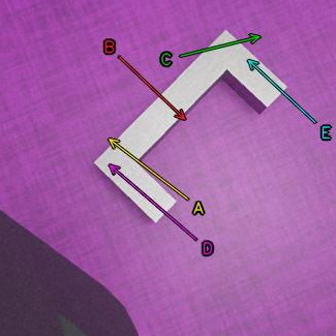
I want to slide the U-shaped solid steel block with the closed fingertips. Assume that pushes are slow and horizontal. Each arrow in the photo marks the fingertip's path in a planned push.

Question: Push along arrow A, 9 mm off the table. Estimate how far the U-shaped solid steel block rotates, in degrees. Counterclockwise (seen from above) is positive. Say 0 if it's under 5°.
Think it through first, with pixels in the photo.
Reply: The push goes from (187, 199) to (109, 139).
In the photo, it goes mostly left.
The center of mass is at (181, 119).
The push's line passes below the center of mass.
Pushing left, below the center of mass, turns it clockwise.
Answer: -24
